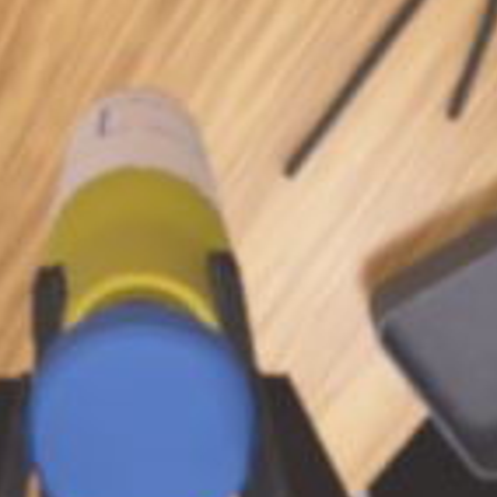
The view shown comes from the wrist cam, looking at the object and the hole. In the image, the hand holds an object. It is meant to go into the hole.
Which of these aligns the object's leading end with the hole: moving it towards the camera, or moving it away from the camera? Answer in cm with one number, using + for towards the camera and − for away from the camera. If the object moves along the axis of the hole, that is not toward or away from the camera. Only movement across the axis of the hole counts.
-0.32
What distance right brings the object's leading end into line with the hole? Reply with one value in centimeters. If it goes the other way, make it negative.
0.00
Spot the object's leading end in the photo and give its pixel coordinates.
(140, 355)
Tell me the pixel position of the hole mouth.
(141, 350)
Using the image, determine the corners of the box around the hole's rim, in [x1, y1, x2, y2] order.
[72, 285, 208, 413]
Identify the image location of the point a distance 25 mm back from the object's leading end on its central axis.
(142, 438)
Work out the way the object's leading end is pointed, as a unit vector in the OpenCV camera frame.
[-0.08, -0.39, 0.92]
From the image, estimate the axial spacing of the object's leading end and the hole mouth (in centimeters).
1.04 cm
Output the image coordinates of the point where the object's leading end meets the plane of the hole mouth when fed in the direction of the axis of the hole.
(140, 327)
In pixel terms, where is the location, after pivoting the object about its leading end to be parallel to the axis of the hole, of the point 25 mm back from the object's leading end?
(142, 438)
